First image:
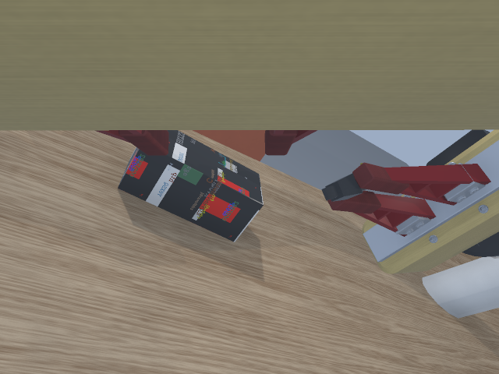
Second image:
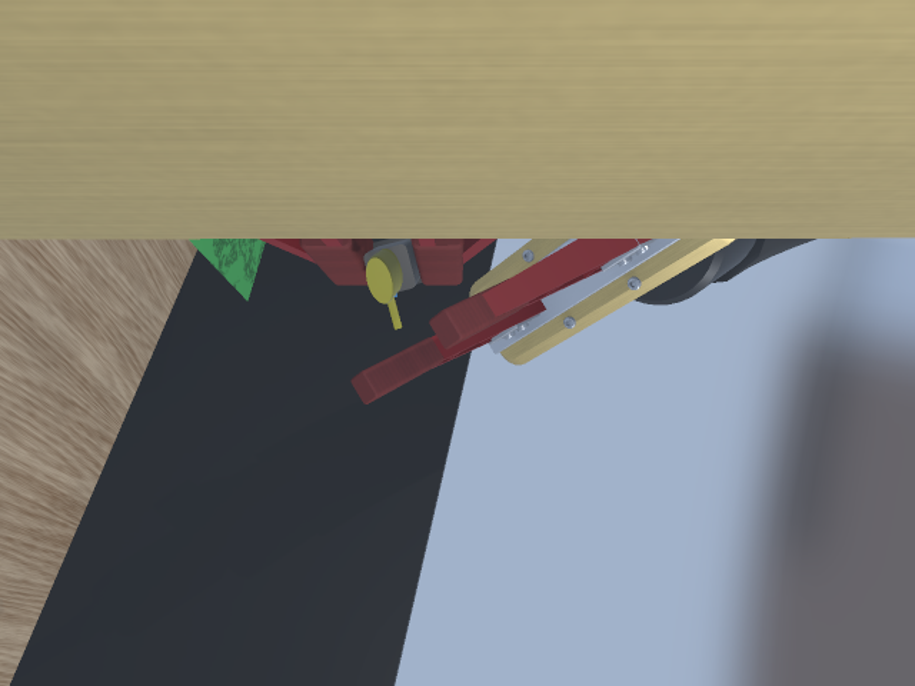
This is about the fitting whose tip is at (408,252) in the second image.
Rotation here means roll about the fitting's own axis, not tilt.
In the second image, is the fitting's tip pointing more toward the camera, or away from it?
away

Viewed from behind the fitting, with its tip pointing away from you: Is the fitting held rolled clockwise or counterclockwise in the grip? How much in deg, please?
counterclockwise, 14°
